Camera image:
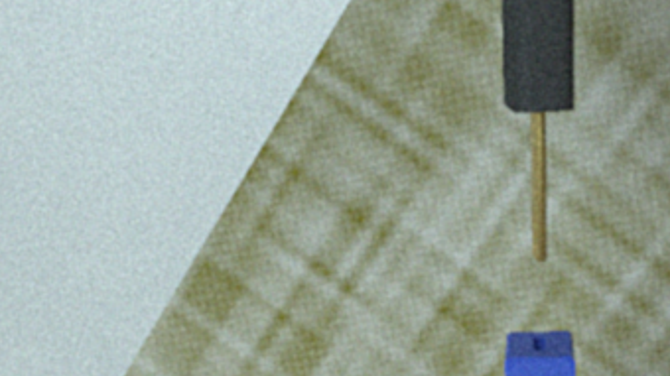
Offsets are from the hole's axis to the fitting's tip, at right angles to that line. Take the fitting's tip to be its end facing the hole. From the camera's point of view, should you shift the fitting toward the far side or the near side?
The near side

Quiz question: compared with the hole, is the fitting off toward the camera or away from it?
Away from it

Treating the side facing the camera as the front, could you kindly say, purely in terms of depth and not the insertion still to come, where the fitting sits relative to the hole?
Behind it
